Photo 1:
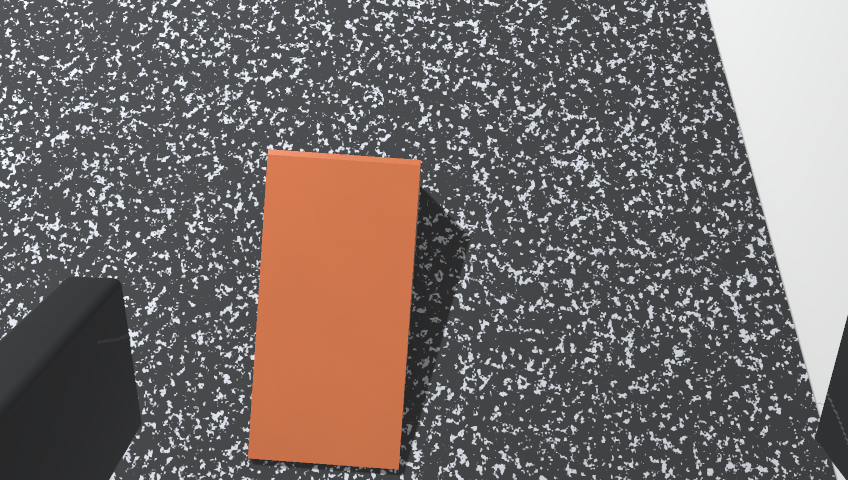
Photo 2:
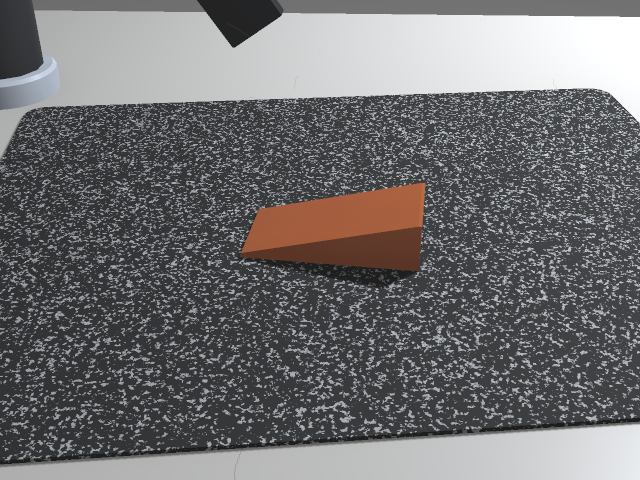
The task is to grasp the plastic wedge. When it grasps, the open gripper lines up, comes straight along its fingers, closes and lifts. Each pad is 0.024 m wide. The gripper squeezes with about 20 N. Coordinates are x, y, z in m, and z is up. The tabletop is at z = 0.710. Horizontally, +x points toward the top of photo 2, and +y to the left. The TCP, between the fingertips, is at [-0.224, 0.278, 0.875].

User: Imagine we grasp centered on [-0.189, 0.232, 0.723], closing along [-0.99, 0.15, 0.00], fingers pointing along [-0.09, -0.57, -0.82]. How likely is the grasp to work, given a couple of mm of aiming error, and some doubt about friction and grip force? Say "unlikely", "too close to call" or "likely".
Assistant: likely
